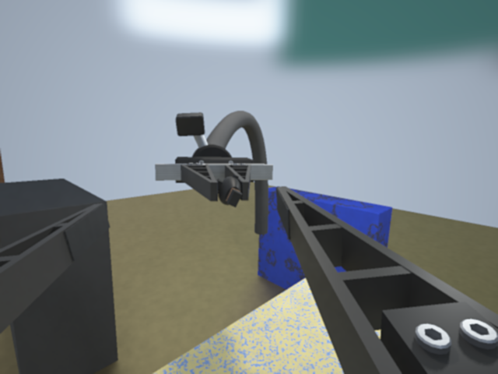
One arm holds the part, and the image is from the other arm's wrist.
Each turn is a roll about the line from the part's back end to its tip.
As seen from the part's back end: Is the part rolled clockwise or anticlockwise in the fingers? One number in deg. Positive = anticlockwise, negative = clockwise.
25
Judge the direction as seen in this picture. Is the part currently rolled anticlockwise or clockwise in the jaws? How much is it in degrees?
25° clockwise
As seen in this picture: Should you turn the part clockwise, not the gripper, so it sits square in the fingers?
No
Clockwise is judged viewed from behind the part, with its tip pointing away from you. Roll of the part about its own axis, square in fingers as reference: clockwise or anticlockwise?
Anticlockwise
